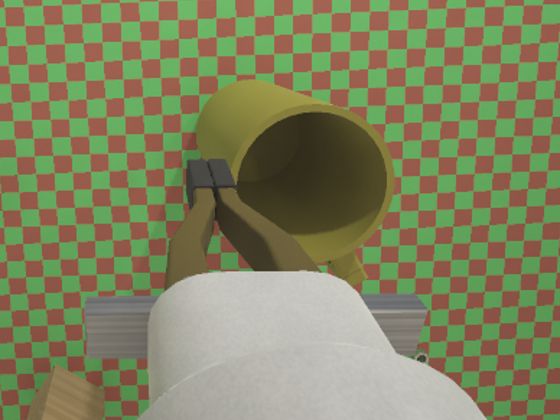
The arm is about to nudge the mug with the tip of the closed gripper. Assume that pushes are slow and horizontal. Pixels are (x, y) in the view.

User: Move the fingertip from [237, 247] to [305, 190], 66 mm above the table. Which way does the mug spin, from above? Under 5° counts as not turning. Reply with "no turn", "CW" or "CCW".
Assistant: CCW
